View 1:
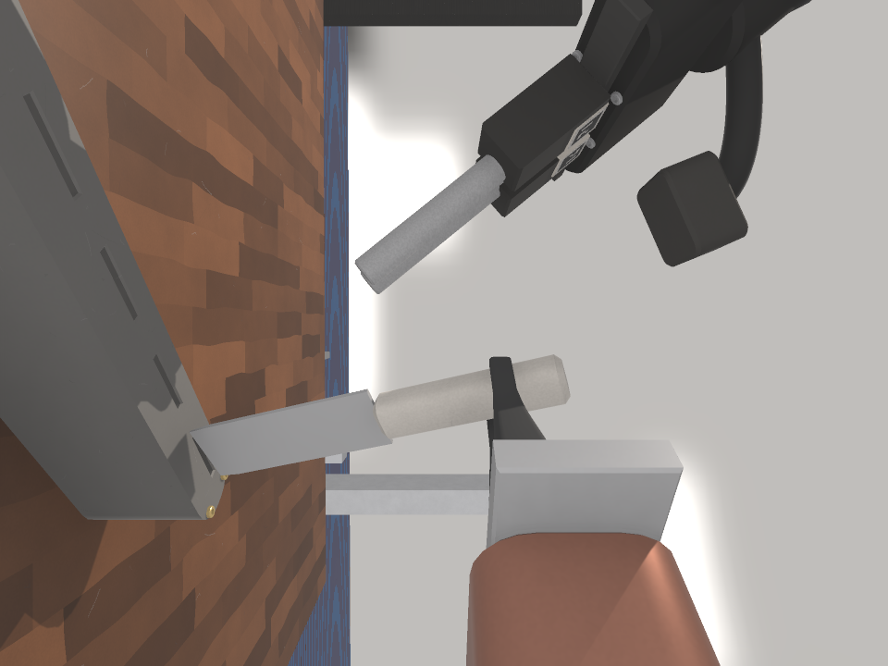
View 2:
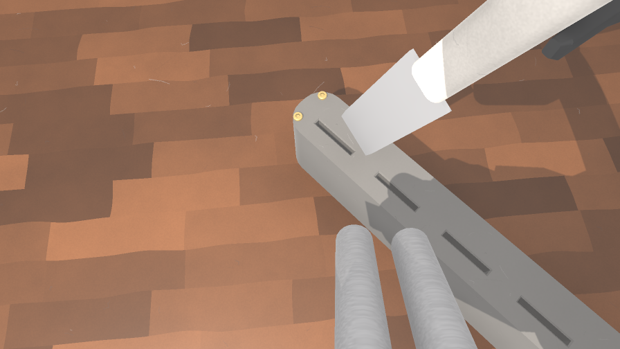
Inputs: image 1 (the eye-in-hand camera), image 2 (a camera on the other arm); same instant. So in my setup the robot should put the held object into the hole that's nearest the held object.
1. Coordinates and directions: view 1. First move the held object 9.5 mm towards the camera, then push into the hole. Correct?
Not yet. That move goes the wrong way. Tilt the held object's tail end 10° down in the image and 16° away from the camera, pivoting on its tip. Twist it 11° counterclockwise, as seen from its tail end. Move the held object 9.5 mm away from the camera. Then push it straight in.
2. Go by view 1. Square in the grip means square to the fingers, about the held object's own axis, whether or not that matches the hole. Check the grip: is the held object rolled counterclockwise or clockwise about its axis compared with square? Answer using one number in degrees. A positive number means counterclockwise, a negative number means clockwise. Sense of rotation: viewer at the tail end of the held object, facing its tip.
0
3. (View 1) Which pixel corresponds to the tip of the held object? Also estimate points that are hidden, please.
[206, 453]
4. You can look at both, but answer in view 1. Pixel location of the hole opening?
[204, 454]
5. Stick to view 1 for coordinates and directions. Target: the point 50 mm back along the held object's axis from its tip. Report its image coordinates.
[323, 428]
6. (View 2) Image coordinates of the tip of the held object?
[354, 135]
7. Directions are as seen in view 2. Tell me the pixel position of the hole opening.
[334, 136]
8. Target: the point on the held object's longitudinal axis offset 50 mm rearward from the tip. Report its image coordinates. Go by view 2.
[400, 102]
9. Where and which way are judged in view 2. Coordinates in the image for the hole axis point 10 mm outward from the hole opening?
[335, 127]
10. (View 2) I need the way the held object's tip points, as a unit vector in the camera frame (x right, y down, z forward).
[-0.24, 0.16, 0.96]
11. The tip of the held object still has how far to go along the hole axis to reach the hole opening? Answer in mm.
4.8 mm
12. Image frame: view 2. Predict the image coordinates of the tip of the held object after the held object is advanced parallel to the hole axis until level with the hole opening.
[353, 139]
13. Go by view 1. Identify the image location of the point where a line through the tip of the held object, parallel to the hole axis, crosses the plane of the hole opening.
[193, 453]
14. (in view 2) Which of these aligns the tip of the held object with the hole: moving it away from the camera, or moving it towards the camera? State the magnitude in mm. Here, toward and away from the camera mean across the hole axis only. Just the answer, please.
Away, 0.3 mm
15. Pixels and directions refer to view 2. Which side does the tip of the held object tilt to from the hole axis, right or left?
Left
